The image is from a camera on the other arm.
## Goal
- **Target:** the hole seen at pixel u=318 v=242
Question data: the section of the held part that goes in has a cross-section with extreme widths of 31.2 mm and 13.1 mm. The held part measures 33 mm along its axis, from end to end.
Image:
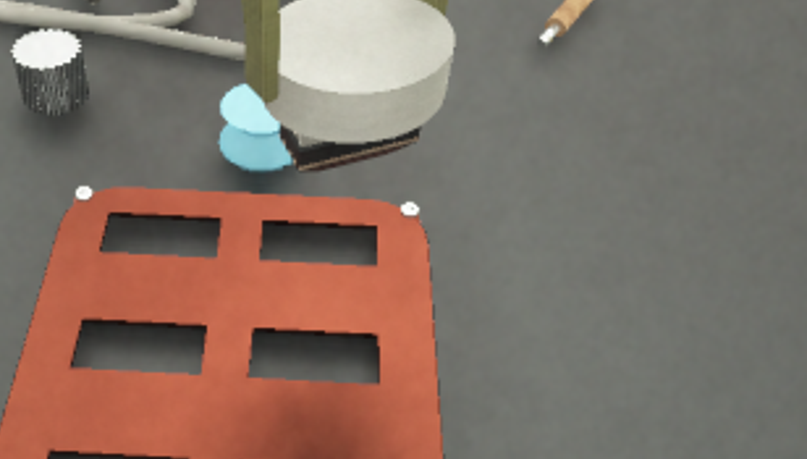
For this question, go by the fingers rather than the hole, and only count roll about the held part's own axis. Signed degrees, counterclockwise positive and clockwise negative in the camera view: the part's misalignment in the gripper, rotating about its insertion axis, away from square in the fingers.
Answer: -14.4°
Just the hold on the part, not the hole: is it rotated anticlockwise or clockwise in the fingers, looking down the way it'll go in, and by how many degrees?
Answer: Clockwise, 14.4°
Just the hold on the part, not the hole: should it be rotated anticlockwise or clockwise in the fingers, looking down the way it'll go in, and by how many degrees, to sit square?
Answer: Anticlockwise, 14.4°
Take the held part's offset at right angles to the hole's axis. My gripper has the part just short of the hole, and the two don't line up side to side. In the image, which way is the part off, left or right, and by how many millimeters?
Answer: Right, 5.7 mm
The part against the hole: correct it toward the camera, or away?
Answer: away
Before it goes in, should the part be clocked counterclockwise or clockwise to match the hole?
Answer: clockwise
